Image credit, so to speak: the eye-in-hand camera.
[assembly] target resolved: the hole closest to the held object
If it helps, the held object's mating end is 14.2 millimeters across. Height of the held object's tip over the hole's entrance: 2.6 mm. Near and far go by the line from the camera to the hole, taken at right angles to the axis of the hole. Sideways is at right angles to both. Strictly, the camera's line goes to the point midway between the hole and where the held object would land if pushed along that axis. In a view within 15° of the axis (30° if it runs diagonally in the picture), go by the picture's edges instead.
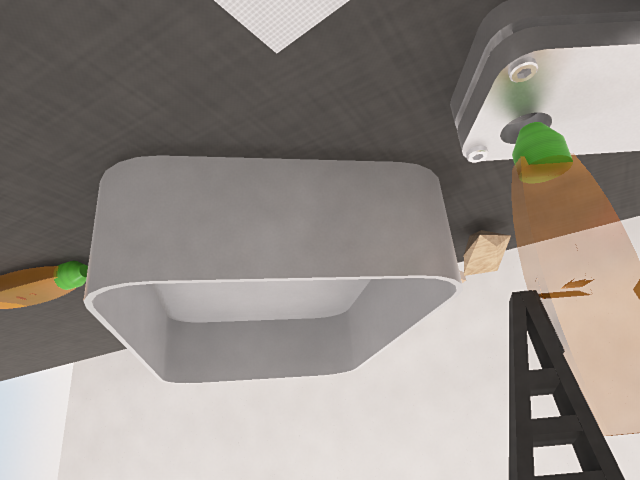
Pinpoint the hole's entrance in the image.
(525, 128)
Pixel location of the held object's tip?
(531, 129)
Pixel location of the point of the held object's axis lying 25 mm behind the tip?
(557, 203)
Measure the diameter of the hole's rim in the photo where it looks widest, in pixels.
55 px
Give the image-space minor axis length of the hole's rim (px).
26 px
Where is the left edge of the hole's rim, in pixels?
(500, 138)
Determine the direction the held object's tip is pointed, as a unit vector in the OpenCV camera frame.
[-0.08, -0.91, 0.42]
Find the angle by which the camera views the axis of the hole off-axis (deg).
57.7°
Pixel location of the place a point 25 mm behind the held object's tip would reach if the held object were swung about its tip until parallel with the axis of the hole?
(556, 203)
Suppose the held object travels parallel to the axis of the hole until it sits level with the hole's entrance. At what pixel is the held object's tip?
(529, 122)
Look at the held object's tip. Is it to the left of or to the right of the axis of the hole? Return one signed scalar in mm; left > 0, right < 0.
-1.4
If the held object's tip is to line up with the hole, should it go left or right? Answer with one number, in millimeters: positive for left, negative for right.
1.4
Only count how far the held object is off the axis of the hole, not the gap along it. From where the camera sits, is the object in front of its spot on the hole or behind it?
in front
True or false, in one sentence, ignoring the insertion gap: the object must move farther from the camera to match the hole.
True, it must move farther from the camera.
